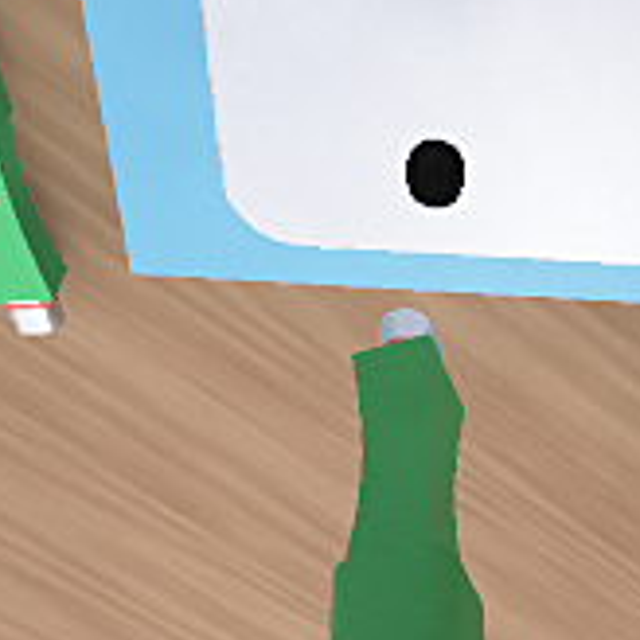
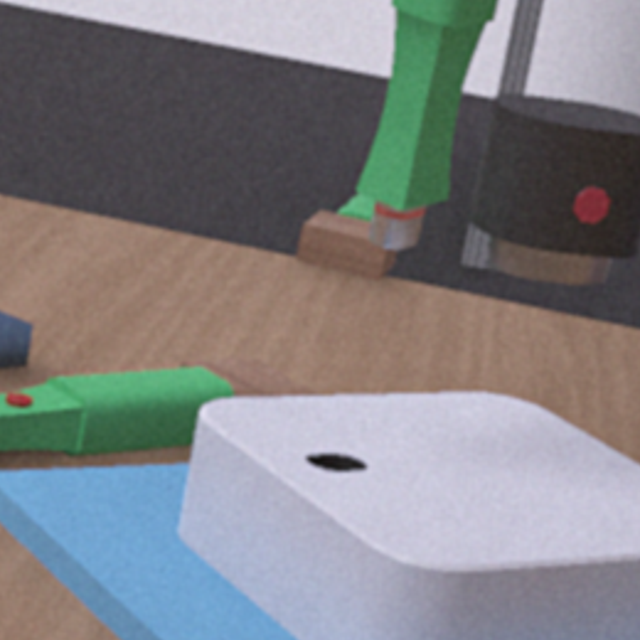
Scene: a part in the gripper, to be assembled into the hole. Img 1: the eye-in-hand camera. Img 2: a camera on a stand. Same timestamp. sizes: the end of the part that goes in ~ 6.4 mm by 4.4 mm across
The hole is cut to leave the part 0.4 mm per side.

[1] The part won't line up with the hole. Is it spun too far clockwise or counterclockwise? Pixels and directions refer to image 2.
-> It's spun 20° too far counterclockwise.
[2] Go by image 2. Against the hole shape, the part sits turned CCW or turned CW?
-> CCW
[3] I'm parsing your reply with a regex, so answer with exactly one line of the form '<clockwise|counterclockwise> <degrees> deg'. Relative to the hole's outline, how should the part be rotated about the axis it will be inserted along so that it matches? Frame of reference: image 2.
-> clockwise 20 deg
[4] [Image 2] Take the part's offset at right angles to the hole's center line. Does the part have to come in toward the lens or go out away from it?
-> in
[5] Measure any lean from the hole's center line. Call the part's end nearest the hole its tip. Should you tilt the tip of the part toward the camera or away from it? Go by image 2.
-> toward
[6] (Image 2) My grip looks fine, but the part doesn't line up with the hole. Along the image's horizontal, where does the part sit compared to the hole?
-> To the right of it.
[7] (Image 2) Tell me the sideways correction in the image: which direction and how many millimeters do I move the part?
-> Left, 1.3 mm
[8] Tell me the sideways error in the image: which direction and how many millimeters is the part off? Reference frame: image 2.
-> Right, 1.3 mm
